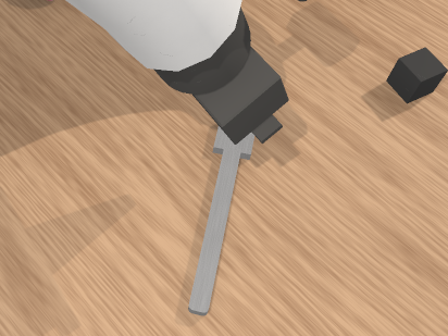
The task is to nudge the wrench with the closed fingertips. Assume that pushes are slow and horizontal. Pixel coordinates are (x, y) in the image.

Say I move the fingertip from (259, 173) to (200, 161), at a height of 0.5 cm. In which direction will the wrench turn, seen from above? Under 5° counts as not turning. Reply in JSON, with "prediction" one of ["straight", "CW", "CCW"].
{"prediction": "CCW"}
